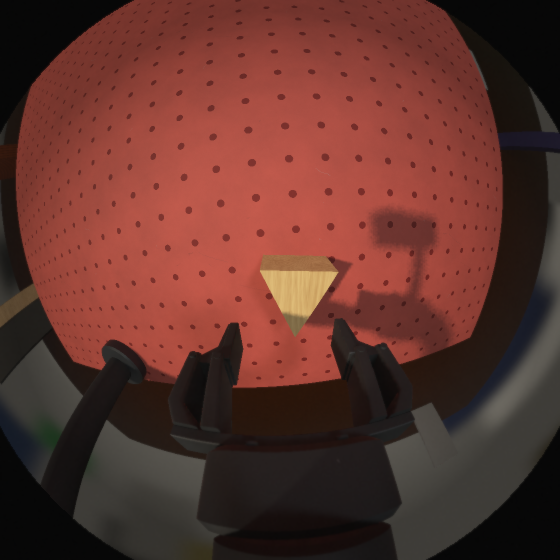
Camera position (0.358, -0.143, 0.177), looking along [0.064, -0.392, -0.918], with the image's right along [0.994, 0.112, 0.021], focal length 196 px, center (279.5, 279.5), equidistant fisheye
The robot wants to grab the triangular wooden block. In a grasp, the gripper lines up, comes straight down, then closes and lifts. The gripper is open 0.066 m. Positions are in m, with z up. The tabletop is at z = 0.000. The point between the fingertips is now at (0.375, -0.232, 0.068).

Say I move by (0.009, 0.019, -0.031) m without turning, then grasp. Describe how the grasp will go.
It's held firmly, and lifts cleanly.

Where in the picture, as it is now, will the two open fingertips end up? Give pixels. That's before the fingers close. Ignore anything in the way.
(258, 294) and (338, 290)

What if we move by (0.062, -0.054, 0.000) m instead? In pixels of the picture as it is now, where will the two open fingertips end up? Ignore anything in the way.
(309, 384) and (375, 375)

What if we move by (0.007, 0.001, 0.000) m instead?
(250, 336) and (341, 332)

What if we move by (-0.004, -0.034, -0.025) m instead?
(241, 346) and (312, 344)

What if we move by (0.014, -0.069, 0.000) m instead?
(256, 391) and (326, 387)
